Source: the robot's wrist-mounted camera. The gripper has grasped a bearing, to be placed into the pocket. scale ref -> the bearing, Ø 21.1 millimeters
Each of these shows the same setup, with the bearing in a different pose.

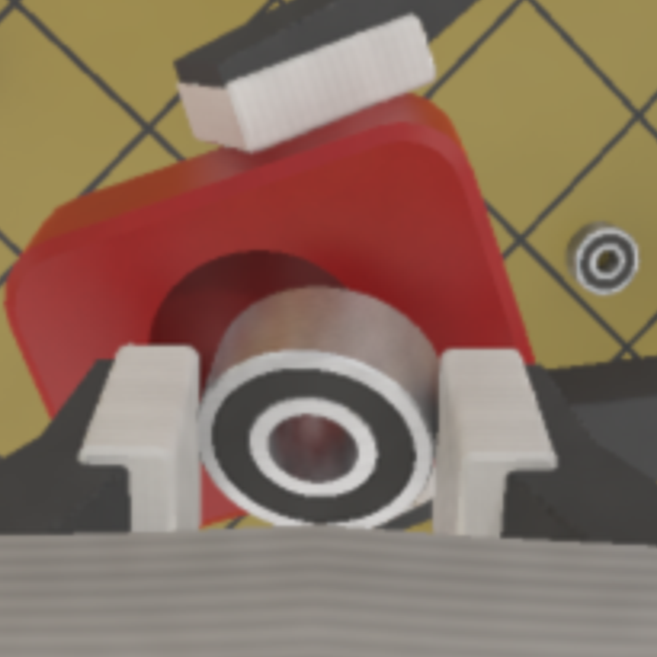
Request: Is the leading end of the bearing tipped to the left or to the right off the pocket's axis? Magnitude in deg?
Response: right, 7°
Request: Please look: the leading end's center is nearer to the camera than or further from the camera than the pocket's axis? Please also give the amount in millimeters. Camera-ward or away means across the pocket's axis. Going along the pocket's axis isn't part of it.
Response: further, 0.2 mm
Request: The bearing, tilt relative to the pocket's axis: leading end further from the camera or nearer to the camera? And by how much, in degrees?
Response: nearer, 16°

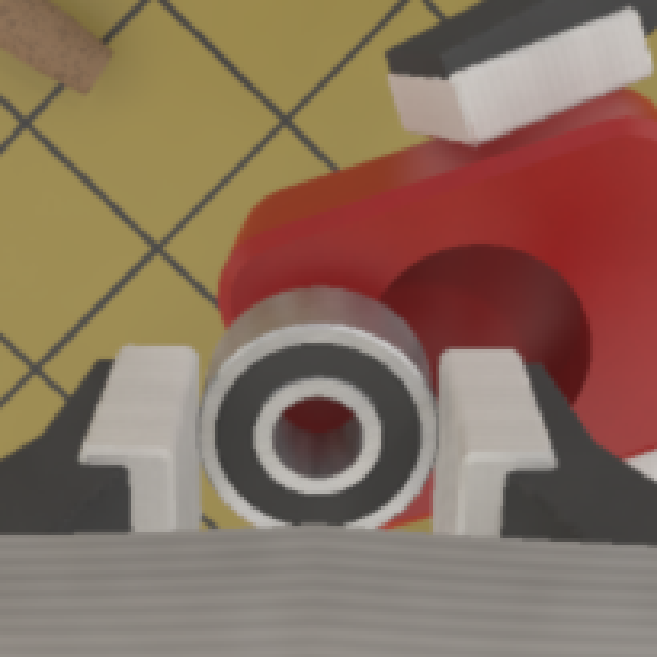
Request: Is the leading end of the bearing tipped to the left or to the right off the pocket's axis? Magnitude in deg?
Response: left, 4°
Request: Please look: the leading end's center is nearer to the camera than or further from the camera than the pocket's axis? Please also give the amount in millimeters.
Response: further, 3.5 mm
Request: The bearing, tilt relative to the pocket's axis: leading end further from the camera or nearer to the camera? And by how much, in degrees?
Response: 0°

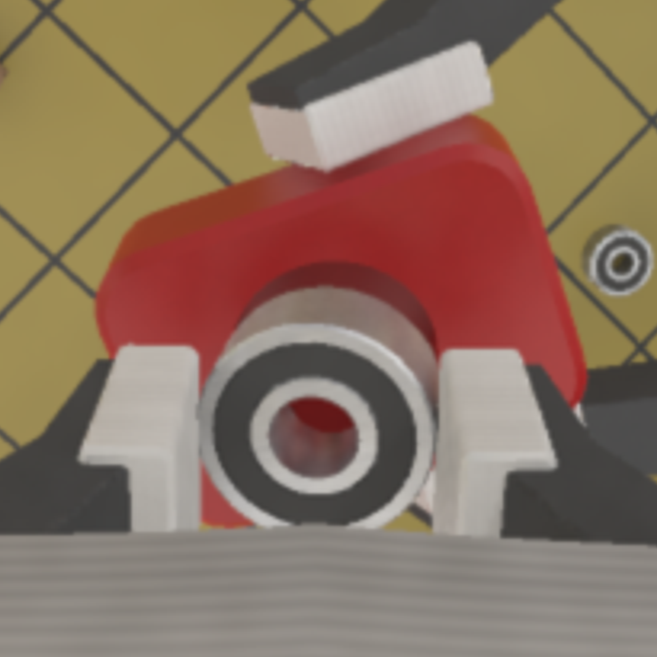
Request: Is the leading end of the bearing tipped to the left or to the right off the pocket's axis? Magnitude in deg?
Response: right, 8°
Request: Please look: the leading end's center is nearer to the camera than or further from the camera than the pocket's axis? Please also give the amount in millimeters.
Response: nearer, 2.3 mm

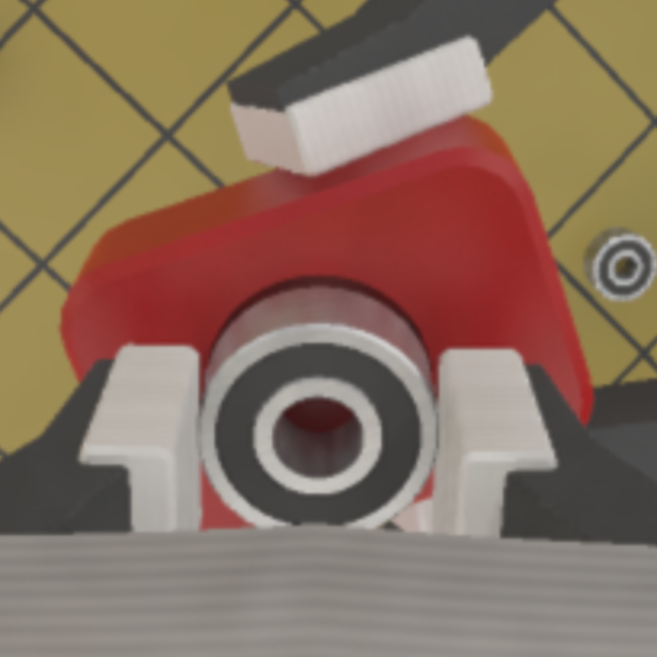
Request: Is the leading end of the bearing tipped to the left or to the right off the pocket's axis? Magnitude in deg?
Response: 0°
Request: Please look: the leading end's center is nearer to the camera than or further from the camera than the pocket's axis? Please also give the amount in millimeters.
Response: 0.0 mm
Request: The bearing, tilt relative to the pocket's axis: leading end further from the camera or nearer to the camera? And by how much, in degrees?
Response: 0°

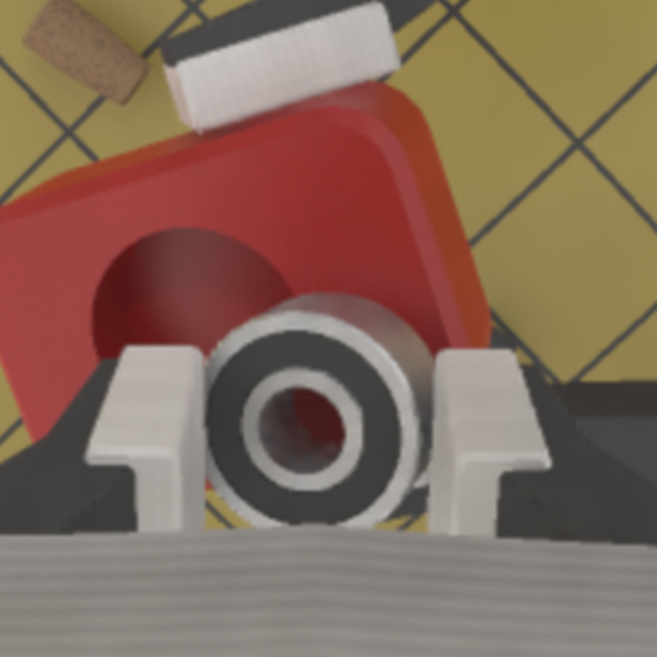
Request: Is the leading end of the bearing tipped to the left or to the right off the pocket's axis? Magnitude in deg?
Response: right, 6°
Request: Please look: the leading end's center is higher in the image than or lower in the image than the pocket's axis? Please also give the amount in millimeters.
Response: lower, 4.7 mm
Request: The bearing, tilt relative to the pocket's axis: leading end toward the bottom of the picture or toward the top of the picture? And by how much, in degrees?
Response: down, 7°

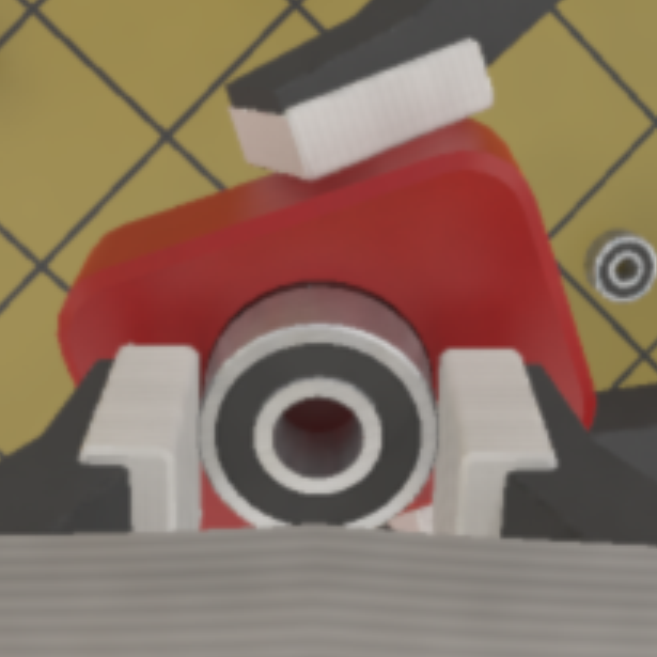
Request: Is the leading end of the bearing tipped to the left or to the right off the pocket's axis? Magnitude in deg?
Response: 0°
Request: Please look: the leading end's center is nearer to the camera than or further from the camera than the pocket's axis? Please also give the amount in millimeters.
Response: 0.0 mm
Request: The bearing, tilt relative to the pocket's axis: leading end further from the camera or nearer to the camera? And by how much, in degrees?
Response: 0°
